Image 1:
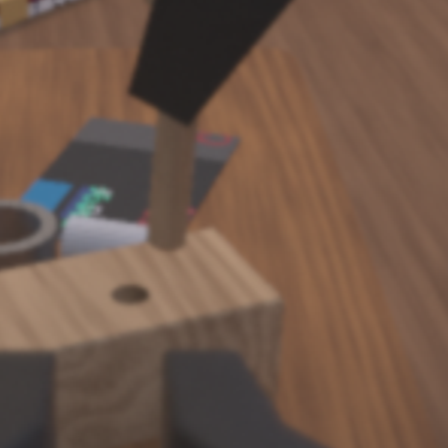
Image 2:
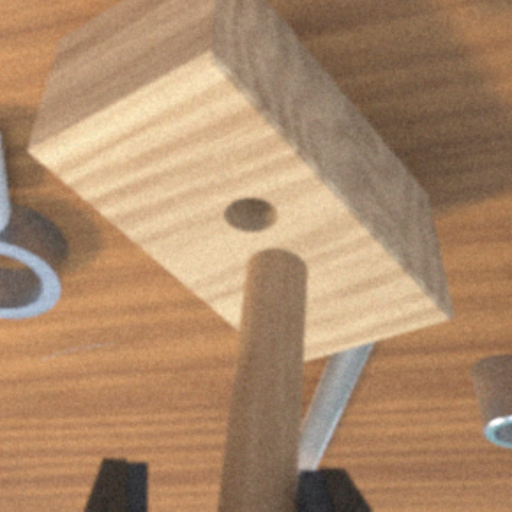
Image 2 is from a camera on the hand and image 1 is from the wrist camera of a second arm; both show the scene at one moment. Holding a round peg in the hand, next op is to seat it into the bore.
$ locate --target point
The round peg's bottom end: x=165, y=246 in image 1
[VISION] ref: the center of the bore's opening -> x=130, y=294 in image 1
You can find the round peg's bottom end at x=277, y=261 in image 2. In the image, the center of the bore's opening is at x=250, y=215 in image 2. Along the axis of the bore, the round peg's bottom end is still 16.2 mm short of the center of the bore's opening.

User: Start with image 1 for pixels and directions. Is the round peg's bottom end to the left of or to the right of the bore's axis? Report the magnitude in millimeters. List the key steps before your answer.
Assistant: Tip at x=165, y=246, bore at x=130, y=294
Gap along the axis ≈ 16.2 mm
Pushed straight in, it lands at x=164, y=307
Its miss has a component of 34.5 px to the right
Scale that way ≈ 4.32 px/mm
Offset = 34.5 / 4.32 = 8.0 mm
Final answer: Right, 8.0 mm

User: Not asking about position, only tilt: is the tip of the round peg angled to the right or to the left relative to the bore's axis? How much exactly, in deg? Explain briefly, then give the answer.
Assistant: Tip at x=165, y=246
20 mm back along its center line: x=173, y=163
If it were straight, that would be at x=167, y=165
The difference has a component of 6.5 px to the right
At about 4.62 px/mm, that's 6.5 / 4.62 = 1.4 mm
Its back end leans asin(1.4 / 20) = 4° that way, so its tip points to the left
Final answer: Left, 4°

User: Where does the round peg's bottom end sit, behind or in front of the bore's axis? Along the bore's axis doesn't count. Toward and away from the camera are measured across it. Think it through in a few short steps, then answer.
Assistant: Image 1: tip at x=165, y=246, bore at x=130, y=294
Image 2: tip at x=277, y=261, bore at x=250, y=215
Let g be the gap along the axis, d the offset away from image 1's camera, and s the offset to the right in image 1
s ≈ 8.0 mm
In image 1 it looks 10.9 mm out along the axis: 0.85 g + 0.52 d - 0.01 s = 10.9
In image 2 it looks 3.9 mm across the axis (right is positive): -0.98 d - 0.18 s = 3.9
Solving: g = 16.3 mm, d = -5.4 mm
Final answer: In front

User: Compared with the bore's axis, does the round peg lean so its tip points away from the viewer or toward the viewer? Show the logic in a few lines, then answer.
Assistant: If it were straight, the round peg would be seen about 61° from end-on
It's seen about 65° from end-on
Its back end leans 65 - 61 = 4° away from the viewer, so its tip points toward the viewer
Final answer: Toward
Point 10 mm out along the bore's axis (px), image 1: x=130, y=257
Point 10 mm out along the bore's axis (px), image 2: x=251, y=263
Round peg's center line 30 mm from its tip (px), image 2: x=261, y=455
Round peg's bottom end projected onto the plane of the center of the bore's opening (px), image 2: x=275, y=180

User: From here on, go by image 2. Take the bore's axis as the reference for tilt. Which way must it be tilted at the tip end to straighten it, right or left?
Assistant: left

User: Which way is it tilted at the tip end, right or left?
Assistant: right
